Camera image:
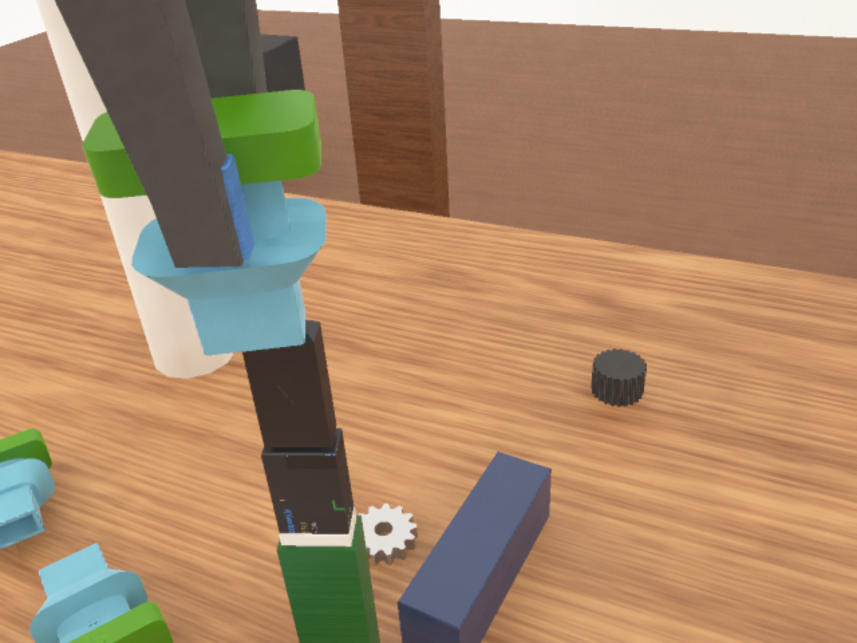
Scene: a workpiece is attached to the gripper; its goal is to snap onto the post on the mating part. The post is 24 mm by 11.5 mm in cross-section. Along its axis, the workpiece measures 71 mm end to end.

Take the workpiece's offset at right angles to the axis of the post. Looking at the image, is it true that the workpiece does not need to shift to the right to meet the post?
No
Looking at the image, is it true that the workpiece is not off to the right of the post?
Yes
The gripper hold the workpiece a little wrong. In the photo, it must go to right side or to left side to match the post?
Right side
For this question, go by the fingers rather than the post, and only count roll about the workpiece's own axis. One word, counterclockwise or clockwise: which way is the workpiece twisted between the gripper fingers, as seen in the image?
counterclockwise
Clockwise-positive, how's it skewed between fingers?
-9°
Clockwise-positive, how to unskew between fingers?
+9°
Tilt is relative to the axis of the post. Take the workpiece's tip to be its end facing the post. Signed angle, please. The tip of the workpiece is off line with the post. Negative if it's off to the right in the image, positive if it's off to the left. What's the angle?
-2°
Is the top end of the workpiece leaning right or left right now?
Left
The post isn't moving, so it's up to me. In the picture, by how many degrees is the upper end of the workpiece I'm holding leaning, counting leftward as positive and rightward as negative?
2°
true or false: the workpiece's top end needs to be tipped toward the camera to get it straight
false
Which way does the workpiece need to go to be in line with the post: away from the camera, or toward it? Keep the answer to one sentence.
It needs to go away from the camera.
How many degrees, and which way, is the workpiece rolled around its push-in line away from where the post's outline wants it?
9° counterclockwise.
